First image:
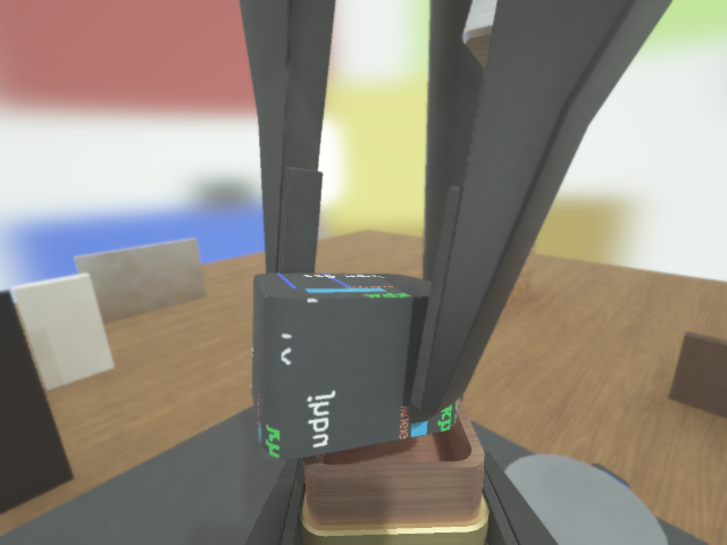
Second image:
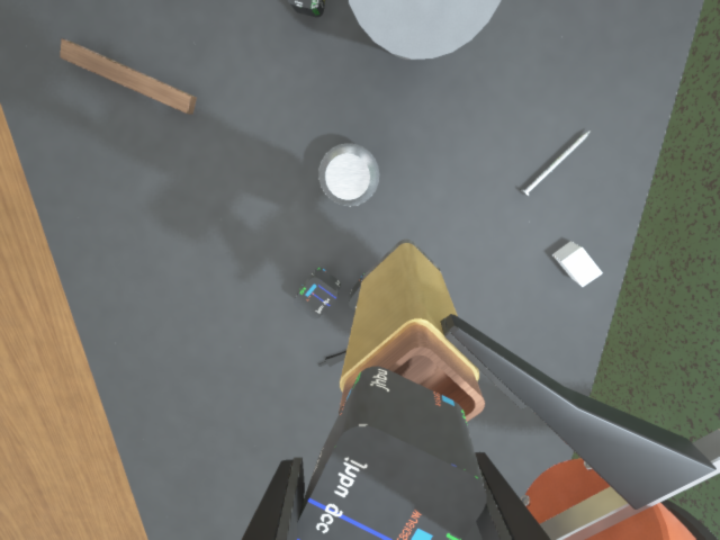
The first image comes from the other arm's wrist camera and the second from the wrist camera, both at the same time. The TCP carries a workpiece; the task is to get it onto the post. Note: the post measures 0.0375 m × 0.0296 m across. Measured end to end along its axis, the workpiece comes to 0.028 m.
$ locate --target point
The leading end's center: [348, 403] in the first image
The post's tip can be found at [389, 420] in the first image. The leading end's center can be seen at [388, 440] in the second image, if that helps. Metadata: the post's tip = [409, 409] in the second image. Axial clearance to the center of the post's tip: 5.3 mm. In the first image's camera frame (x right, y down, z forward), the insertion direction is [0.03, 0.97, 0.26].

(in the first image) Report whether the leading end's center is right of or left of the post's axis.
Left
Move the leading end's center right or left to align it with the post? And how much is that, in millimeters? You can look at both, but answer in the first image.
Right, 9 mm
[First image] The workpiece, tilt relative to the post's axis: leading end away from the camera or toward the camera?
Toward
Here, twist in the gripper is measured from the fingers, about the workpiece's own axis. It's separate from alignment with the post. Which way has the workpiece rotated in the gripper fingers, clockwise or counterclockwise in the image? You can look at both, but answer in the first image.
Clockwise
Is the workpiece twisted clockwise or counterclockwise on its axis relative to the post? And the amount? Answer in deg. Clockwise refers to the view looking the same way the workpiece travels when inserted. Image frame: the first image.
Counterclockwise, 21 degrees
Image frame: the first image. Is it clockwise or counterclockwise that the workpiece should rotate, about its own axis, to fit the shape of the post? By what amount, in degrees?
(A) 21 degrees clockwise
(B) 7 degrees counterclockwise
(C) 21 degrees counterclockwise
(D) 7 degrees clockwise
A
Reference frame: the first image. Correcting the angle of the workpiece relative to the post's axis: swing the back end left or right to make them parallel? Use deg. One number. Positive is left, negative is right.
+5
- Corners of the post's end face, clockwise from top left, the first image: [317, 387], [452, 383], [491, 467], [299, 473]
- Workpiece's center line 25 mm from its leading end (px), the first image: [353, 297]
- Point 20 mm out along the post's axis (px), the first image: [388, 342]
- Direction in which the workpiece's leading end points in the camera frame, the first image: [-0.05, 0.99, 0.12]
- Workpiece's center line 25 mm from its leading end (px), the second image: [383, 511]
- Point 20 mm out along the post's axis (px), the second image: [413, 465]
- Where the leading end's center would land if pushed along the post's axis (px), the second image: [388, 427]
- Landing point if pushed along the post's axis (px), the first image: [349, 423]
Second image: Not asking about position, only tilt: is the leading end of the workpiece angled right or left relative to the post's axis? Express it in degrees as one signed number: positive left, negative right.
-2
